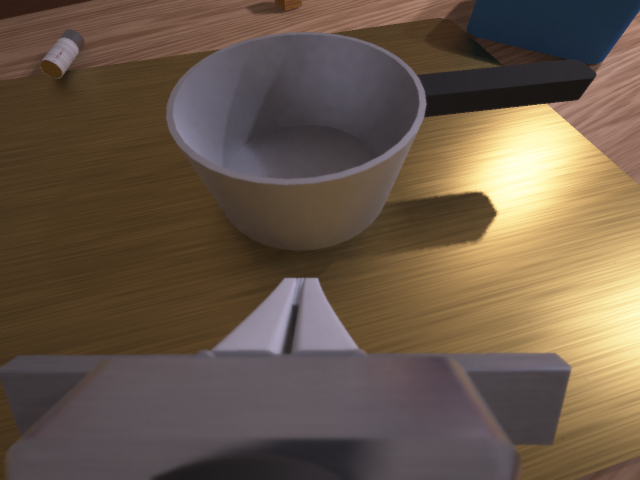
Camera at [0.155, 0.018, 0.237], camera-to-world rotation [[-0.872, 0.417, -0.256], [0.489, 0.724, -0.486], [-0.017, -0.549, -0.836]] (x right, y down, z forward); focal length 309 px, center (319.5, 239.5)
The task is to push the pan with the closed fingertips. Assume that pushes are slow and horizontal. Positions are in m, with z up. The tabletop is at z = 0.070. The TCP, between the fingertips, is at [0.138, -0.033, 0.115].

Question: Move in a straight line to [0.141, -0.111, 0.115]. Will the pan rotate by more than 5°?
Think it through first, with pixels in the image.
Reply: The push goes from [301, 293] to [230, 180].
In the image, it goes mostly up.
The center of mass is at [310, 149]. Projected to the push's height, it's at [309, 125].
The push's line passes left of the center of mass.
Pushing up, left of the center of mass, turns it clockwise.
Answer: Yes.

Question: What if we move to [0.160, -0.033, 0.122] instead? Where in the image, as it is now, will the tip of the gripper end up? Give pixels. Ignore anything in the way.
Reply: [249, 312]

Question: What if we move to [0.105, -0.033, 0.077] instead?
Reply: [359, 293]
